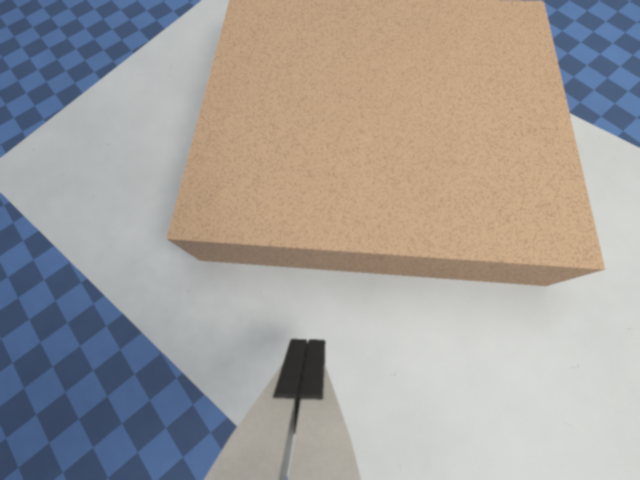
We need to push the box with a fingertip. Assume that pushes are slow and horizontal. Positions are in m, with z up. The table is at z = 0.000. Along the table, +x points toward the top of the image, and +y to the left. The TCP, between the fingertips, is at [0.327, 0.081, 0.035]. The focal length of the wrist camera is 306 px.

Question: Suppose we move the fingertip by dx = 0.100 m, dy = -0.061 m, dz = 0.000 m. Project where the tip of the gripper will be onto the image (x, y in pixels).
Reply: [420, 161]

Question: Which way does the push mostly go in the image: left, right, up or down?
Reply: up

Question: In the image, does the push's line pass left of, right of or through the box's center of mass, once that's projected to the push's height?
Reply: Right of it

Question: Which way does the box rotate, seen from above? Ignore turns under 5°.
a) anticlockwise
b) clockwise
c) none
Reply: a

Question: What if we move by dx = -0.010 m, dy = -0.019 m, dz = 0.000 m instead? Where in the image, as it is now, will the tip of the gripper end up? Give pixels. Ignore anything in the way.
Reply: [349, 377]

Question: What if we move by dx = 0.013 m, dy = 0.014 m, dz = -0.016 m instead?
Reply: [282, 326]

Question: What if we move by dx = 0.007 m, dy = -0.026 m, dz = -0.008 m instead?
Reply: [362, 337]

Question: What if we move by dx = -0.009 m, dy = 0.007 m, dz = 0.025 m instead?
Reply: [284, 380]

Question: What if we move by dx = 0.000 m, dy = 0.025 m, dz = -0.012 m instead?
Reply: [258, 352]

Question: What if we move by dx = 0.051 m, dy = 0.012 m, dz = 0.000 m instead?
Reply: [285, 246]
